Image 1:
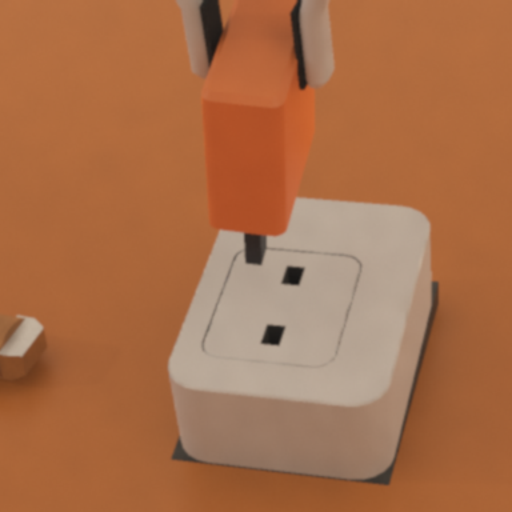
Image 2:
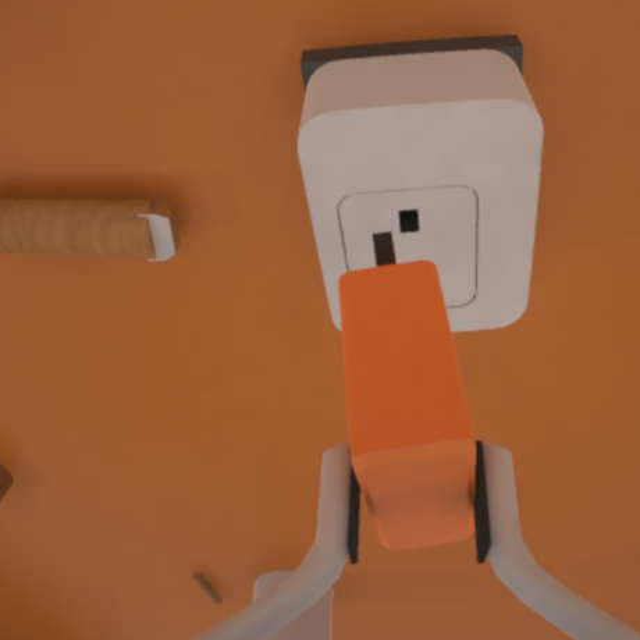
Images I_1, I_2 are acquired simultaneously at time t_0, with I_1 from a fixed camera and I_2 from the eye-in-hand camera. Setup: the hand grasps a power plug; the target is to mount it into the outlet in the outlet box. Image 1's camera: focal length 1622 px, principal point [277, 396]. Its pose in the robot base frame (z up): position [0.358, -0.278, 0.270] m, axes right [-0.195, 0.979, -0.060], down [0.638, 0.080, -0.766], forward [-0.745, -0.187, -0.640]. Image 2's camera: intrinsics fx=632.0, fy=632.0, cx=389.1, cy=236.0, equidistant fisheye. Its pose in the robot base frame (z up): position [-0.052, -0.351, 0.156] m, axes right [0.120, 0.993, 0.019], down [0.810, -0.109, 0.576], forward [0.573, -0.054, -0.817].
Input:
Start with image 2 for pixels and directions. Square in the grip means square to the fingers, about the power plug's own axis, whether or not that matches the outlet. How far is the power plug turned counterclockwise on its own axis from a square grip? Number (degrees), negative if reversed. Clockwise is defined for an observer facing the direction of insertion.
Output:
6
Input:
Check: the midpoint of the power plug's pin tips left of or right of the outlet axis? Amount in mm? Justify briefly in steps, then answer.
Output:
Tip at [389, 277], outlet at [411, 255]
Gap along the axis ≈ 16.9 mm
Pushed straight in, it lands at [387, 228]
Its miss has a component of 22.7 px left
Scale that way ≈ 4.06 px/mm
Offset = 22.7 / 4.06 = 5.6 mm
So: Left, 5.6 mm
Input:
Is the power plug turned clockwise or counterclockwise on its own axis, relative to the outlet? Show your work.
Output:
Across its tip, its midline runs from [380, 279] to [398, 276]
Matched to the outlet, that would run from [380, 278] to [398, 276]
So it's rolled about 2° counterclockwise
So: Counterclockwise
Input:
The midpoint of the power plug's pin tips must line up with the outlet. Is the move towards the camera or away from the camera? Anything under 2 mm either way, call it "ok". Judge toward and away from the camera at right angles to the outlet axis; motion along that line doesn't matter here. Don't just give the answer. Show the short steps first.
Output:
Image 2: tip at [389, 277], outlet at [411, 255]
Image 1: tip at [265, 226], outlet at [283, 304]
Let g be the gap along the axis, d the offset away from image 2's camera, and s the offset to the right in image 2
s ≈ -5.6 mm
In image 2 it looks 4.6 mm out along the axis: 0.68 g + 0.74 d + 0.02 s = 4.6
In image 1 it looks 19.5 mm out along the axis: 0.74 g - 0.64 d - 0.21 s = 19.5
Solving: g = 16.9 mm, d = -9.1 mm
So: Away
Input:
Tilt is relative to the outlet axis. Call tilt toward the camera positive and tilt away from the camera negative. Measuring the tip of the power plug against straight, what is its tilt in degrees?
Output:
+2°
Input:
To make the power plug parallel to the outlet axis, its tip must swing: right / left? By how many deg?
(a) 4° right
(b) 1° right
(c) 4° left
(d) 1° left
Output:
a
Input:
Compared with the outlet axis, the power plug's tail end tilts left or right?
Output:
Right
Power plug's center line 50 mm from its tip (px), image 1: [260, 59]
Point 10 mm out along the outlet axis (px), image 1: [280, 274]
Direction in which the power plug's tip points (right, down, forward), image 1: [0.02, 0.67, 0.75]
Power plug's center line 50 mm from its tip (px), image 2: [419, 484]
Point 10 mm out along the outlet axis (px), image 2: [413, 283]
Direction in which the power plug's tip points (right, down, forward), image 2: [-0.10, -0.67, 0.74]
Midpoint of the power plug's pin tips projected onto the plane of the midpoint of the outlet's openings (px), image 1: [270, 278]
